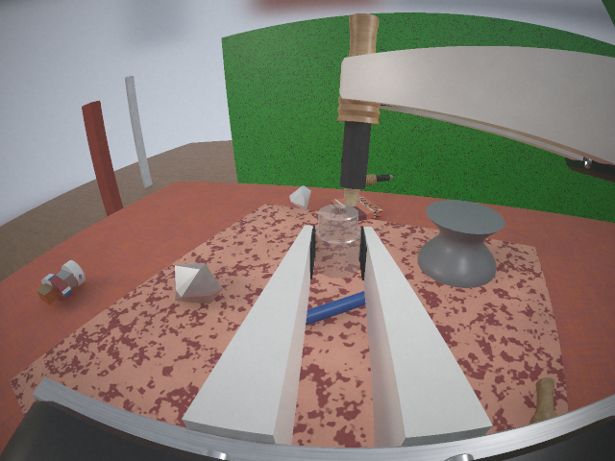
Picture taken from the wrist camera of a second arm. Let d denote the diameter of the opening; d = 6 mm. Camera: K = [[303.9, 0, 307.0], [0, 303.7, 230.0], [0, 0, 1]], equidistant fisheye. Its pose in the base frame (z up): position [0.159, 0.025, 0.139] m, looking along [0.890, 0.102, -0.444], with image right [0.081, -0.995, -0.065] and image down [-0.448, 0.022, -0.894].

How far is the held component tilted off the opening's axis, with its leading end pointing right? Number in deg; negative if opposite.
-3
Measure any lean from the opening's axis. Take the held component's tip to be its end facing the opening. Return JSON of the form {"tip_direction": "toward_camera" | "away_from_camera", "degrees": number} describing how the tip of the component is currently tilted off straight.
{"tip_direction": "toward_camera", "degrees": 9}
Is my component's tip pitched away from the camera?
No.
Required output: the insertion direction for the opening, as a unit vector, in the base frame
[0.00, 0.05, -1.00]
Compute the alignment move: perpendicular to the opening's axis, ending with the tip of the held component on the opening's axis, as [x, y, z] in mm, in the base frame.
[-4.6, 4.6, 0.2]
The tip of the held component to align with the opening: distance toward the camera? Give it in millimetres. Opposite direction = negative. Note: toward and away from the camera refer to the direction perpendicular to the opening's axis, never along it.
5
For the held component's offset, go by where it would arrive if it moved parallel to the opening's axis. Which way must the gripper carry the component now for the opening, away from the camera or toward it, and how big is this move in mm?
Toward the camera, 5 mm.
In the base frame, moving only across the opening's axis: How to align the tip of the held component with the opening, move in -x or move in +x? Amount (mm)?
-x, 5 mm
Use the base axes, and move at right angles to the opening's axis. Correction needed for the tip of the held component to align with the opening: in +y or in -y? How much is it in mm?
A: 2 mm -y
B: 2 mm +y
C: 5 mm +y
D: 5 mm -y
C
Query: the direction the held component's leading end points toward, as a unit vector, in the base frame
[-0.14, 0.11, -0.98]
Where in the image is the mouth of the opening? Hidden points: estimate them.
(338, 211)
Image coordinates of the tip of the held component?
(350, 205)
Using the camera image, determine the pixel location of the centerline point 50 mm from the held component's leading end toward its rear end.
(361, 72)
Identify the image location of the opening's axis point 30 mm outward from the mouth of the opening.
(340, 128)
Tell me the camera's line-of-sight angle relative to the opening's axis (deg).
67°
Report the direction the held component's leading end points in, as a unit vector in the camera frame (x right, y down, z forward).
[-0.06, 0.95, 0.32]
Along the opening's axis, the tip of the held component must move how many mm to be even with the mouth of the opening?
0 mm
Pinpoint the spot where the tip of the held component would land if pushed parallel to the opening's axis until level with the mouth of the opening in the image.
(350, 206)
